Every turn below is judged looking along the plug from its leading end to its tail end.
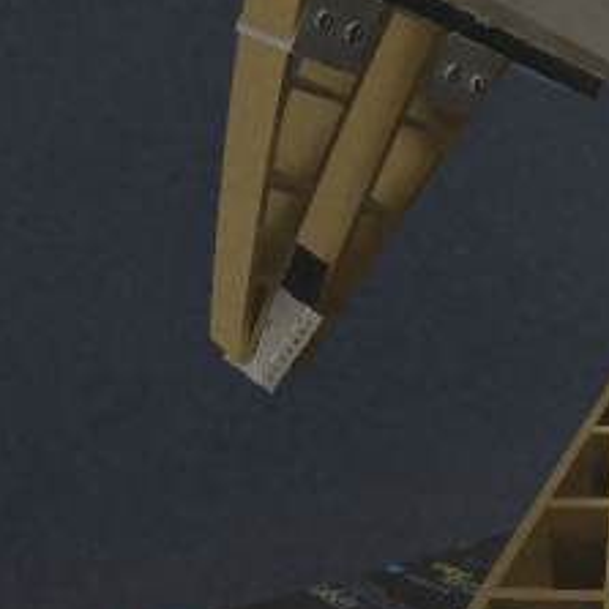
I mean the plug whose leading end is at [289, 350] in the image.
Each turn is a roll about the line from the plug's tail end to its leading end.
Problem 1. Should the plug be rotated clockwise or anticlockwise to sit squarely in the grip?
Anticlockwise
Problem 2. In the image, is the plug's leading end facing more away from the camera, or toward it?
Toward
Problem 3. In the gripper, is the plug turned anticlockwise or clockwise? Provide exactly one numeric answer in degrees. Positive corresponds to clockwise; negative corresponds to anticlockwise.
+24
